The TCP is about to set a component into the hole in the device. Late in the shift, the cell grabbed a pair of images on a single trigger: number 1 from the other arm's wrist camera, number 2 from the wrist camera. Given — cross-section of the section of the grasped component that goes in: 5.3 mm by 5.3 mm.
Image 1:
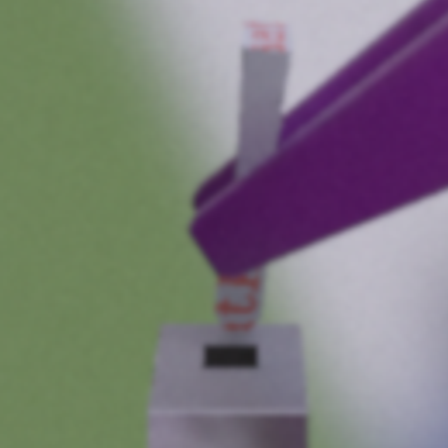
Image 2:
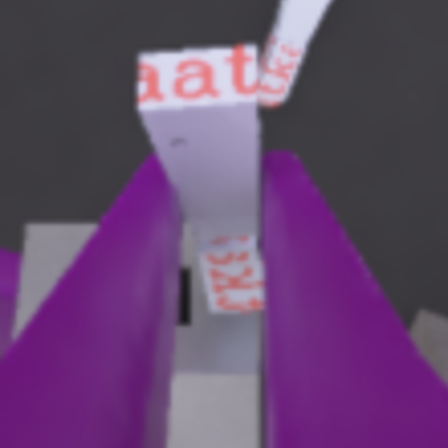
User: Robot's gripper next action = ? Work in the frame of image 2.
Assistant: Swing the component's rear end 6 deg right and 6 deg farther from the camera, pivoting on its leading end. Shift the component 7.7 mm left and 0.8 mm farther from the camera. Then push it straight in.
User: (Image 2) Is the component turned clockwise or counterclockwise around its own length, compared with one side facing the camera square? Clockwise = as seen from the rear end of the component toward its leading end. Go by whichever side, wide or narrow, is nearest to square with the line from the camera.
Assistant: Clockwise
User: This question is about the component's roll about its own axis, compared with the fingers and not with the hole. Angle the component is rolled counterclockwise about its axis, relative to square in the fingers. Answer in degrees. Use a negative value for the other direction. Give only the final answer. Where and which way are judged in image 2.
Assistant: 0
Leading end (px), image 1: [235, 324]
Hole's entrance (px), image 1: [231, 356]
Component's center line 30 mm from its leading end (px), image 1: [263, 70]
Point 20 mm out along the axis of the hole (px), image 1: [230, 174]
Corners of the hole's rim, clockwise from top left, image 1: [203, 345], [258, 345], [259, 368], [202, 368]
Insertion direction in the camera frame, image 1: [0.00, 0.99, 0.15]
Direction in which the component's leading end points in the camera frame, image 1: [-0.10, 0.96, 0.25]
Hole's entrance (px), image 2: [159, 296]
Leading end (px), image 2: [242, 297]
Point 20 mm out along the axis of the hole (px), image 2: [153, 153]
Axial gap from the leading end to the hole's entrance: 0.4 mm
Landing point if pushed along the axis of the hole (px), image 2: [242, 299]
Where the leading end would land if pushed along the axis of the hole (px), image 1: [235, 328]
